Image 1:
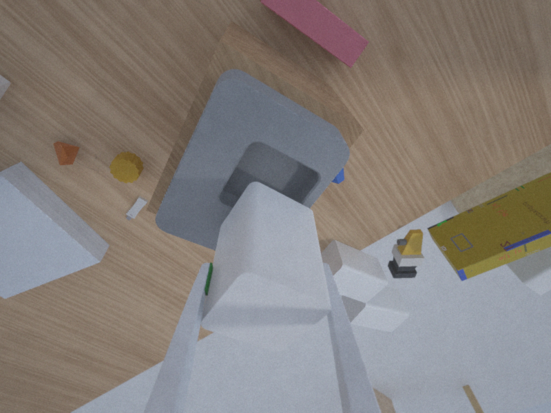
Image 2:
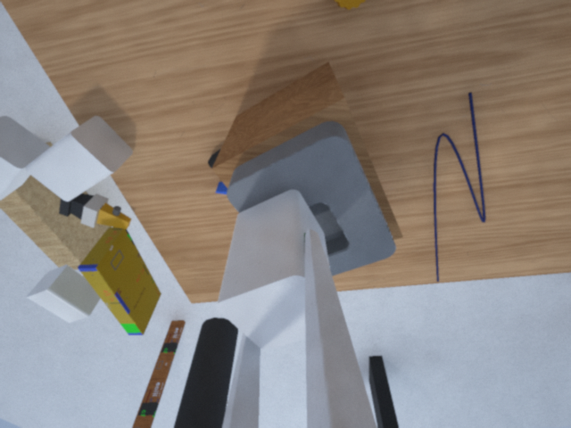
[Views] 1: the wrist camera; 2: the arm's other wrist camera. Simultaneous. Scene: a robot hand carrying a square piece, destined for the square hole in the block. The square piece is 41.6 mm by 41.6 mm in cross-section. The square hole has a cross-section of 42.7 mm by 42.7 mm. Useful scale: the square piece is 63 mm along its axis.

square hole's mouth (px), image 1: (268,189)
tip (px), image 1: (266,221)
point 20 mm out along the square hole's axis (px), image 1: (270,211)
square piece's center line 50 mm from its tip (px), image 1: (264,292)
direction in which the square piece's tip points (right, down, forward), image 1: [0.00, -0.59, 0.81]
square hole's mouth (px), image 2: (308,237)
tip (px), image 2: (281,226)
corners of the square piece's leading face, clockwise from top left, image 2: (233,215), (296,186), (326,237), (269,259)
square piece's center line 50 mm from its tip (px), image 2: (280,293)
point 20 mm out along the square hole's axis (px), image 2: (309,261)
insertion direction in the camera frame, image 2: [0.03, -0.62, 0.78]
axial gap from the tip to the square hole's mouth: 2.8 mm
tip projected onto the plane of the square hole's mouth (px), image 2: (281,223)
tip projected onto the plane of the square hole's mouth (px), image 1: (265,218)
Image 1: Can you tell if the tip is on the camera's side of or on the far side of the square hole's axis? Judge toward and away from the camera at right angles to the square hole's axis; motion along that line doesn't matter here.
far side
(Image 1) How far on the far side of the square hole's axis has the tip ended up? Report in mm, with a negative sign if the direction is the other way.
20.3
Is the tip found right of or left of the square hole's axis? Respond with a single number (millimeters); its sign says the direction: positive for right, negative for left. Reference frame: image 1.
-2.5
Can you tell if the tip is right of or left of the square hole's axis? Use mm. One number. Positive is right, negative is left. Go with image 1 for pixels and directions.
-2.5
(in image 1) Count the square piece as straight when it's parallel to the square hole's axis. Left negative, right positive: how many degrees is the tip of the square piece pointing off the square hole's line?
3°
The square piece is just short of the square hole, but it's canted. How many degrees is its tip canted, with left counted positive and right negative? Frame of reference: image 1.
-3°
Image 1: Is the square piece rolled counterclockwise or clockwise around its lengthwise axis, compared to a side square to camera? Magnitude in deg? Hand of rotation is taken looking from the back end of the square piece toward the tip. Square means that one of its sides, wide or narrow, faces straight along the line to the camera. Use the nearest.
clockwise, 30°
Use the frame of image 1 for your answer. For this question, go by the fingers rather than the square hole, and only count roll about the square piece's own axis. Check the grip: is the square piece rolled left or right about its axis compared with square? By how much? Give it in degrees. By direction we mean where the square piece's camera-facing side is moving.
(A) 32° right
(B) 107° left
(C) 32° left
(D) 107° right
A
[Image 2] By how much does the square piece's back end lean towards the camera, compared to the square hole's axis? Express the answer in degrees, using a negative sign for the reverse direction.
2
